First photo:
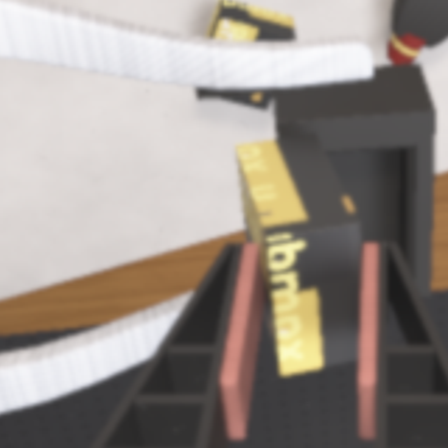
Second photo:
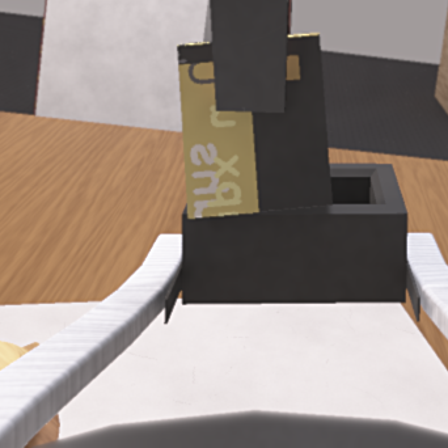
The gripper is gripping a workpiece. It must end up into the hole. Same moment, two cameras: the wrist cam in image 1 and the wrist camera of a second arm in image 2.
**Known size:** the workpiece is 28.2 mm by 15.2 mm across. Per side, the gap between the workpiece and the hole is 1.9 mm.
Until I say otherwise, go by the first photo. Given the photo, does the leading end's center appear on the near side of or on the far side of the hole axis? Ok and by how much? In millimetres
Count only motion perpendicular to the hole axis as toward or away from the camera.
9 mm to the near side
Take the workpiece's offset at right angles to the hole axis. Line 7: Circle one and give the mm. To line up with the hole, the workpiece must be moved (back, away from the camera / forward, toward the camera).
Back, away from the camera, 9 mm
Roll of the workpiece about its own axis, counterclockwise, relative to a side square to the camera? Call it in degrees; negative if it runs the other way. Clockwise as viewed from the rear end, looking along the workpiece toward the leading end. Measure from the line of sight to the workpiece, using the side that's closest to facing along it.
-14
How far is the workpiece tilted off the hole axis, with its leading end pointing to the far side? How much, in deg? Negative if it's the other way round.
4
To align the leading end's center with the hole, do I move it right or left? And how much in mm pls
15 mm right
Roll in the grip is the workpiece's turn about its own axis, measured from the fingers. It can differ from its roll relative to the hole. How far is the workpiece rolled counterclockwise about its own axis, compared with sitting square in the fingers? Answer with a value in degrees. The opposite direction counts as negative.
1
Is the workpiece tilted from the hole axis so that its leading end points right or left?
left
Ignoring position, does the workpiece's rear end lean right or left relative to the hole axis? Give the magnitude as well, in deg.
9° right
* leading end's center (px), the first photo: [281, 203]
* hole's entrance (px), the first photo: [361, 222]
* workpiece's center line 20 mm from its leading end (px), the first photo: [302, 258]
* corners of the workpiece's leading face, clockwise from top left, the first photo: [235, 144], [315, 132], [323, 256], [249, 269]
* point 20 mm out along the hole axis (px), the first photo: [374, 286]
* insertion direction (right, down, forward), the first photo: [-0.14, -0.60, 0.79]
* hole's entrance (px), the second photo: [304, 185]
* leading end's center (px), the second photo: [263, 202]
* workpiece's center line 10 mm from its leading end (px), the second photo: [260, 153]
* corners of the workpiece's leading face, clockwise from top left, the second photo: [200, 199], [331, 187], [332, 205], [187, 218]
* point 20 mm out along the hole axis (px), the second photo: [305, 99]
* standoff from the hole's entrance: 2 mm
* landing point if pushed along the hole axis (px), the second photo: [263, 213]
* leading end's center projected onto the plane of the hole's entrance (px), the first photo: [280, 195]
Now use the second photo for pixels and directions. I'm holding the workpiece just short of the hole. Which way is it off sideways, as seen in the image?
Left.
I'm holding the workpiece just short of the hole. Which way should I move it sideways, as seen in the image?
Right.
